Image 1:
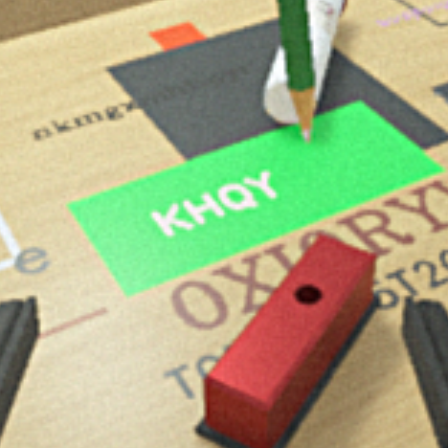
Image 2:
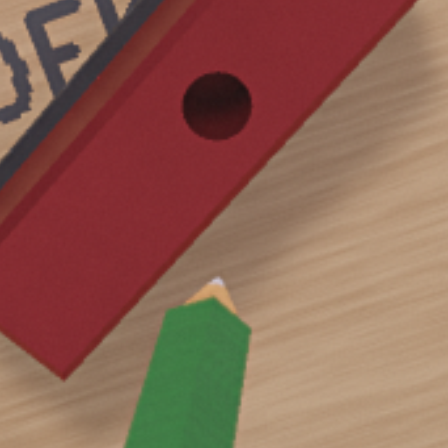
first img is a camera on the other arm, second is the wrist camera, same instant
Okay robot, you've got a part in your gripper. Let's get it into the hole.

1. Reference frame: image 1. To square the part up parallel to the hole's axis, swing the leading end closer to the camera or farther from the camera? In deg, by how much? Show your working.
If it were straight, the part would be seen about 55° from end-on
It's seen about 58° from end-on
Its tail end leans 58 - 55 = 3° farther from the camera, so its leading end points closer to the camera
Final answer: farther, 3°
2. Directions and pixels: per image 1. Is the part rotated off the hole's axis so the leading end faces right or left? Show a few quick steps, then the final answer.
Leading end at (307, 141)
30 mm back along its center line: (297, 48)
If it were straight, that would be at (311, 50)
The difference has a component of 13.5 px left
At about 3.71 px/mm, that's 13.5 / 3.71 = 3.6 mm
Its tail end leans asin(3.6 / 30) = 7° that way, so its leading end points right
Final answer: right
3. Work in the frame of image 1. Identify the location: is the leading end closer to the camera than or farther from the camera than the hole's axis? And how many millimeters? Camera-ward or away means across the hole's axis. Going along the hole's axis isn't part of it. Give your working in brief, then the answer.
Image 1: leading end at (307, 141), hole at (308, 294)
Image 2: leading end at (217, 282), hole at (217, 106)
Let g be the gap along the axis, d the offset away from image 1's camera, and s the offset to the right in image 1
s ≈ -1.9 mm
In image 1 it looks 44.5 mm out along the axis: 0.7 g + 0.71 d = 44.5
In image 2 it looks 18.2 mm out along the axis: 0.27 g - 0.89 d + 0.37 s = 18.2
Solving: g = 65.1 mm, d = -1.5 mm
Final answer: closer, 1.5 mm
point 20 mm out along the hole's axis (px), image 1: (309, 251)
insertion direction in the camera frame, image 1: [0.03, 0.76, 0.65]
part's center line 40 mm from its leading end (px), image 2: (184, 427)
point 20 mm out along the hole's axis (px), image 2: (222, 148)
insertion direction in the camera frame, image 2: [0.00, -0.42, 0.91]
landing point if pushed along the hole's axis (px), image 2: (201, 112)
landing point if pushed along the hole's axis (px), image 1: (302, 297)
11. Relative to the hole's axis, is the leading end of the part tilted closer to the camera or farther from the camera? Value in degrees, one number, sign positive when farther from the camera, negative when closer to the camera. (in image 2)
5
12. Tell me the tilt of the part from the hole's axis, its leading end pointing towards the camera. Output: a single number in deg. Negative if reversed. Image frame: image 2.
-5
